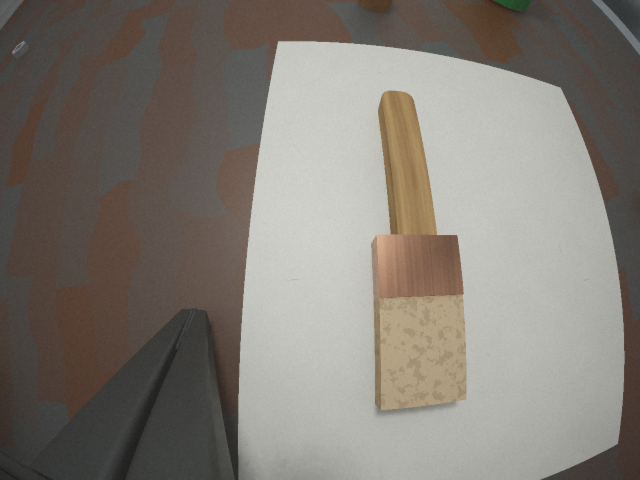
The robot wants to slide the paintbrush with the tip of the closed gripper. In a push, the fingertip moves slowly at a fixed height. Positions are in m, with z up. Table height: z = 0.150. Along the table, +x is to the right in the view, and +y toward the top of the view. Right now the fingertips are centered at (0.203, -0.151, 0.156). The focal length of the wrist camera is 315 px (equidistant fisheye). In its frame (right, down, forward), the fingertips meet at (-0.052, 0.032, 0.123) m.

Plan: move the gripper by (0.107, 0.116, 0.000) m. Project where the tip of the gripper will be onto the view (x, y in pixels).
(417, 102)

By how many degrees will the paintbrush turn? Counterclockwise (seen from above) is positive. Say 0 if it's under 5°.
-18

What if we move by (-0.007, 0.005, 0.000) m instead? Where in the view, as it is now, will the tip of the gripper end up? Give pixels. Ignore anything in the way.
(182, 304)
